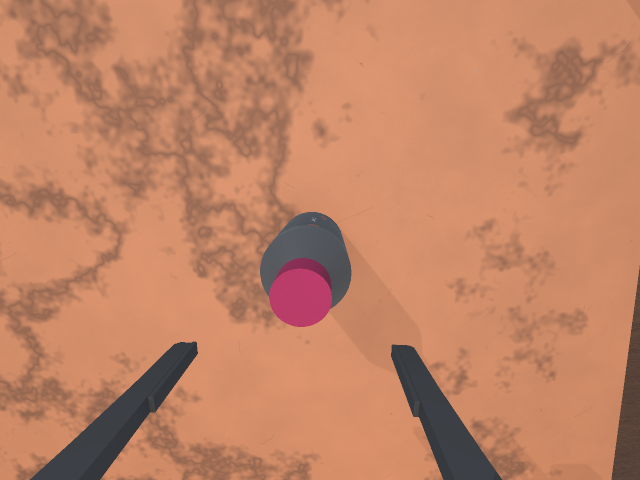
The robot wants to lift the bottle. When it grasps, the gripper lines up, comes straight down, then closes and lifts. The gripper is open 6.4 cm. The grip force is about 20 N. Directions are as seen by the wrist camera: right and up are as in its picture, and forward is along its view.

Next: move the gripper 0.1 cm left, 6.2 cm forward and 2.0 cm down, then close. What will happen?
The fingers miss it, and close on air.

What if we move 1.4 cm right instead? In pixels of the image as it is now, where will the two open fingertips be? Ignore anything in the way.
(240, 348) and (433, 350)
